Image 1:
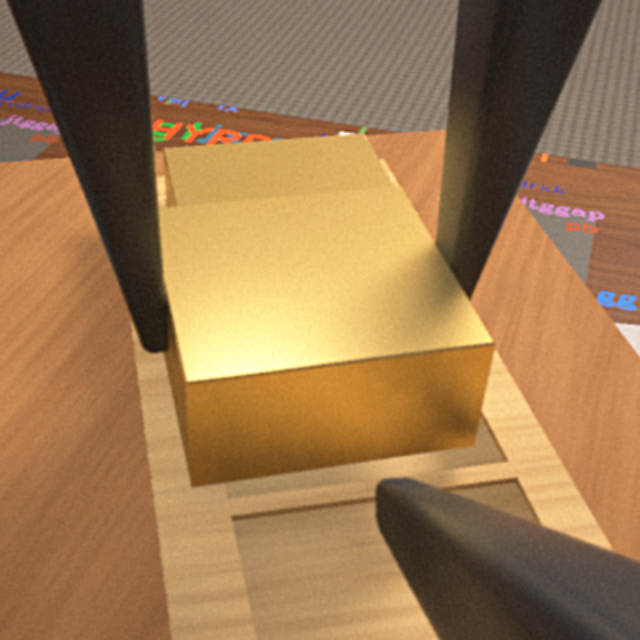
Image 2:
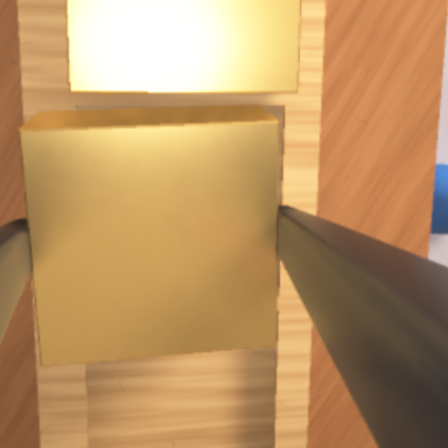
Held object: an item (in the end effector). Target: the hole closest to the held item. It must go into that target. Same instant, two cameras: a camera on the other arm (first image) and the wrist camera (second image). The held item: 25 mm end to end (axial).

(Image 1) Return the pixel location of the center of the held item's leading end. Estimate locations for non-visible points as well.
(302, 374)
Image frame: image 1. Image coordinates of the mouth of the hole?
(338, 388)
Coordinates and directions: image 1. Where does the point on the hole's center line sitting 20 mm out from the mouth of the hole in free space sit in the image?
(342, 307)
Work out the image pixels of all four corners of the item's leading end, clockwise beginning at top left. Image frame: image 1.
(154, 310), (389, 283), (473, 447), (191, 489)
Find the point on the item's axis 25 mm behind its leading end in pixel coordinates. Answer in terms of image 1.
(307, 270)
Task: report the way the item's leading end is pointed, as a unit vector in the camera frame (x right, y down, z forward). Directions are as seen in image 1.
[-0.03, 0.74, 0.67]
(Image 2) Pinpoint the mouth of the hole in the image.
(183, 206)
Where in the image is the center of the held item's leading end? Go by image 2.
(155, 210)
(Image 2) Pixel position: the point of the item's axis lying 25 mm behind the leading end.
(157, 247)
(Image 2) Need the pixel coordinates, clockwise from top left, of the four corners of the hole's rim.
(76, 105), (285, 105), (279, 296), (83, 305)
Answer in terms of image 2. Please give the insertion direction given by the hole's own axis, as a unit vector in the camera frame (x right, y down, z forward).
[-0.13, -0.19, 0.97]
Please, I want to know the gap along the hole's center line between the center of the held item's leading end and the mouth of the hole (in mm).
5 mm
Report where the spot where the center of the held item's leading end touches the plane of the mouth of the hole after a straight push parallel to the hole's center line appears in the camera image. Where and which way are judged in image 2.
(155, 205)
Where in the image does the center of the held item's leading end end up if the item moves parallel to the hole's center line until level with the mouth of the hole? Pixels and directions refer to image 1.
(302, 391)
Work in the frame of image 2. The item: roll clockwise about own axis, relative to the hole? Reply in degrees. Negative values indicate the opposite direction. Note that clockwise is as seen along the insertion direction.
-2
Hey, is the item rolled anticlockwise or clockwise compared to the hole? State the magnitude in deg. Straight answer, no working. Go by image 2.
anticlockwise, 2 degrees
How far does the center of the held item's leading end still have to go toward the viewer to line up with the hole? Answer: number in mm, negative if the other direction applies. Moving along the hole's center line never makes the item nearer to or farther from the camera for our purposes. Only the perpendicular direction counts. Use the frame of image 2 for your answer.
-1
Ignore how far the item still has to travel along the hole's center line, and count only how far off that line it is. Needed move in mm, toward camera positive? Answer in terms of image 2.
-1 mm
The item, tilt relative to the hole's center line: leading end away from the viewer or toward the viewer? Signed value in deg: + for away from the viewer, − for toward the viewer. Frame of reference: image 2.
-2
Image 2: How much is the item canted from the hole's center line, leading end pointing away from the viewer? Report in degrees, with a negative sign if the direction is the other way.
-2
